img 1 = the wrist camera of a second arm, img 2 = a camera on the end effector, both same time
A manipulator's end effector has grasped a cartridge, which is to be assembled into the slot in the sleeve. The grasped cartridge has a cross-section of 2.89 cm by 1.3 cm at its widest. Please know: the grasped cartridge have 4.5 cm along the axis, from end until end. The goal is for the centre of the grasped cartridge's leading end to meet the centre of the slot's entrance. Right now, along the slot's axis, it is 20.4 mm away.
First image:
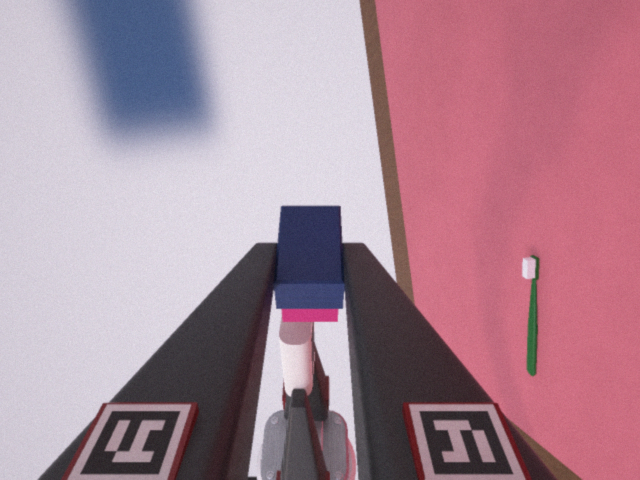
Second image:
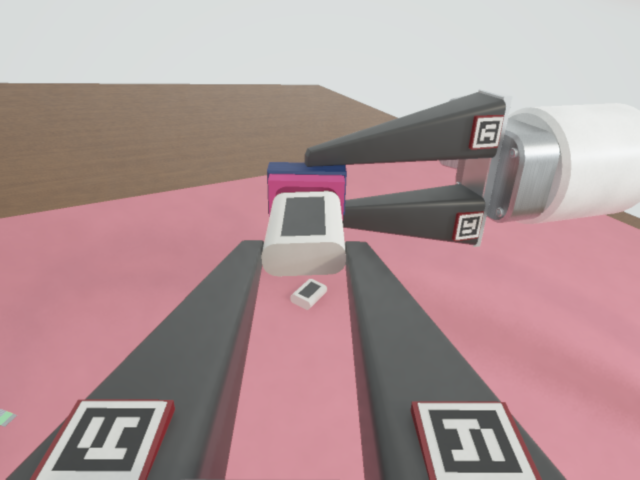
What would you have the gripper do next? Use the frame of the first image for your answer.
Roll the cartridge 3° clockwise, as seen from its back end. Move the cartridge 6.2 mm to the right. Then push it straight in.

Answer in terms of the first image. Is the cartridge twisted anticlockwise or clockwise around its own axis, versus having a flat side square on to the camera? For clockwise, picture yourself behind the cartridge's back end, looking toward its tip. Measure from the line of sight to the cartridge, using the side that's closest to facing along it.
Anticlockwise

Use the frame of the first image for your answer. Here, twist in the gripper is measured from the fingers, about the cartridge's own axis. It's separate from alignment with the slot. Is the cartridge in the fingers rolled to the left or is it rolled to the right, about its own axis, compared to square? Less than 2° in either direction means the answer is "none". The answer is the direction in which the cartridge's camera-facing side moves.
Left

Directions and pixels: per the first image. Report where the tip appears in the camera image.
[296, 315]

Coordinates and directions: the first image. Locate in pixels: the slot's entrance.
[310, 283]

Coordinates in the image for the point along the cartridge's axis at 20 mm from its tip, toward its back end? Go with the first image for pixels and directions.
[298, 341]

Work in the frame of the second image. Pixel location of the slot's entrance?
[306, 201]

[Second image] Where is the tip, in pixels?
[306, 206]

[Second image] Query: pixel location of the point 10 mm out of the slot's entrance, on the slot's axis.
[305, 209]

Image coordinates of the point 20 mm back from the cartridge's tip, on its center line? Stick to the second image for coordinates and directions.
[305, 226]

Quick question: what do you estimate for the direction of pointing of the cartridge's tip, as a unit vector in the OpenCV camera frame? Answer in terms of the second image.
[-0.01, -0.47, 0.88]

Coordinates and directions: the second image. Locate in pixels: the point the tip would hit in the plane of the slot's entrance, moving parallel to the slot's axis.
[307, 189]

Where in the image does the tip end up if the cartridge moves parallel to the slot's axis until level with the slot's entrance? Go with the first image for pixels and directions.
[295, 284]
